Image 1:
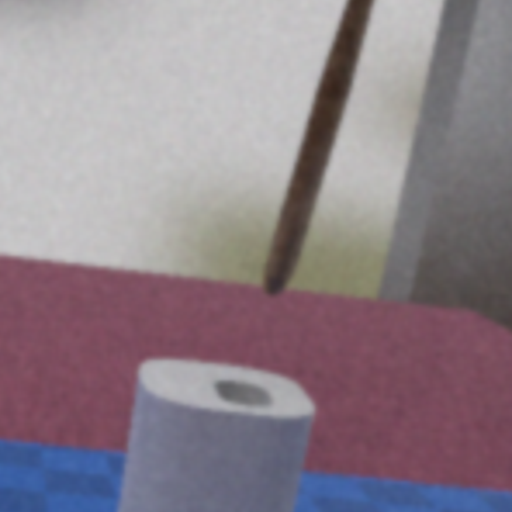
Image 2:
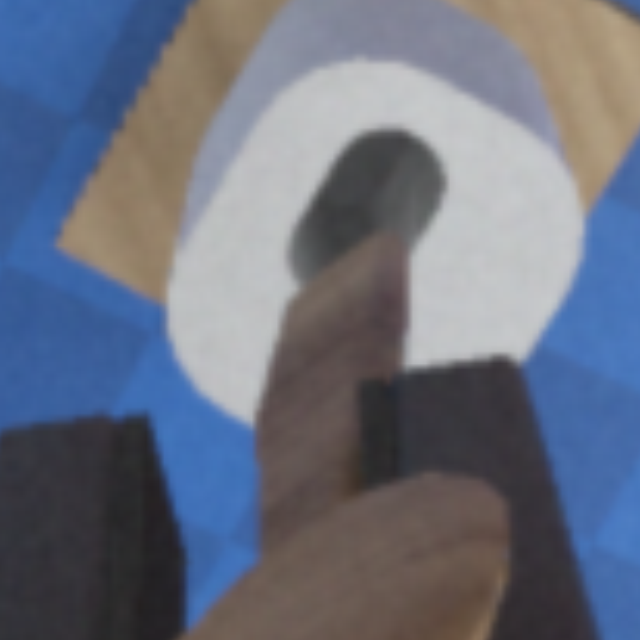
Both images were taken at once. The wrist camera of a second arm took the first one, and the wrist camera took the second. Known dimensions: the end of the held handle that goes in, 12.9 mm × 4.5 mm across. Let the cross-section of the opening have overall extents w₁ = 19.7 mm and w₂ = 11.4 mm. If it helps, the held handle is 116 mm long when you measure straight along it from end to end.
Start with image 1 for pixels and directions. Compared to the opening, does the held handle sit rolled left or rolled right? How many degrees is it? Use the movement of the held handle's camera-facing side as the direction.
Left, 22°
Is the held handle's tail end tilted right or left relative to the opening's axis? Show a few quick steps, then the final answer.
Leading end at [273, 291]
30 mm back along its center line: [320, 133]
If it were straight, that would be at [303, 129]
The difference has a component of 17.4 px right
At about 5.45 px/mm, that's 17.4 / 5.45 = 3.2 mm
Its tail end leans asin(3.2 / 30) = 6° that way, so its leading end points left
Answer: Right
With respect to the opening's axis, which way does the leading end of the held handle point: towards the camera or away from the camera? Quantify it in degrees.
Away, 4°
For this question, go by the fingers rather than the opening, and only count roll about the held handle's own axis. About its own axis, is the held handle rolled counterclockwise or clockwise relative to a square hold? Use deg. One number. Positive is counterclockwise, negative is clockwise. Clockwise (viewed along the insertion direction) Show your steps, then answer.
Across its leading end, its midline runs from [266, 289] to [279, 293]
Square in the fingers, that would run from [268, 289] to [278, 294]
So it's rolled about 29° counterclockwise
Answer: 29
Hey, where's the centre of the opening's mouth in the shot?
[243, 393]
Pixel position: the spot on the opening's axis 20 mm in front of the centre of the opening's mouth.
[261, 294]
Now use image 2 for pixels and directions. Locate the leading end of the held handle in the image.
[348, 276]
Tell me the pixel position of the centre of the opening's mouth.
[366, 219]
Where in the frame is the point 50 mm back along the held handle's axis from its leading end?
[323, 431]
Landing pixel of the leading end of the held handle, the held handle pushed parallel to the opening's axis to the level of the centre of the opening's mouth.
[347, 207]
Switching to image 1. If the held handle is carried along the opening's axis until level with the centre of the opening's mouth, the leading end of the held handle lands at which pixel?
[253, 394]
